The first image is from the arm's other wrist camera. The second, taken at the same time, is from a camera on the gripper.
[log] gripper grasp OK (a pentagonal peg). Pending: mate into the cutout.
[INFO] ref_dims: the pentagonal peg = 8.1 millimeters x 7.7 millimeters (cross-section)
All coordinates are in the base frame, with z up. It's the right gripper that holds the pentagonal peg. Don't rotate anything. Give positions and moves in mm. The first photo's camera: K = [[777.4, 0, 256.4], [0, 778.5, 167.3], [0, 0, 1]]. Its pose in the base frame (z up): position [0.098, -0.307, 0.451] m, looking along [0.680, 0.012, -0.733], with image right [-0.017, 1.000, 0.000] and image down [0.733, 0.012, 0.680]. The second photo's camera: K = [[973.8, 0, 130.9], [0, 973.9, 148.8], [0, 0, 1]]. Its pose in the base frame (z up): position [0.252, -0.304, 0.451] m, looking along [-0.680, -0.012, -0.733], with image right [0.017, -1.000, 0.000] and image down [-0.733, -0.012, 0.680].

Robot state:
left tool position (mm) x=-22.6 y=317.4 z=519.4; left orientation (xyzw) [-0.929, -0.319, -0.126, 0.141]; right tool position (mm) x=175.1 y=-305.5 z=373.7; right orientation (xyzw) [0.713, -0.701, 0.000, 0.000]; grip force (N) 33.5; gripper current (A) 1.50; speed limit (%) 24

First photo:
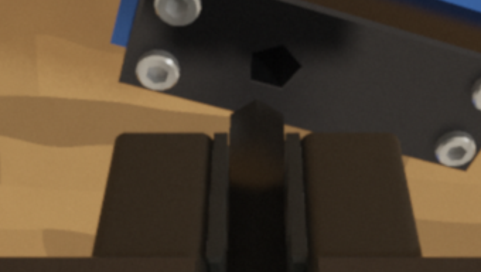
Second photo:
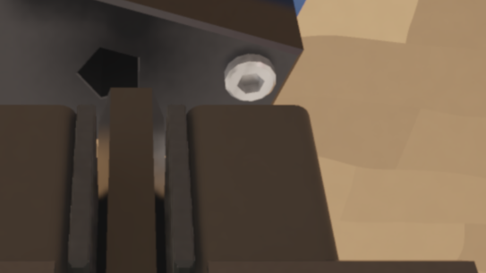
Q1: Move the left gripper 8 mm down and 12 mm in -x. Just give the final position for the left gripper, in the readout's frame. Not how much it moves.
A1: x=-34.6 y=317.4 z=511.4
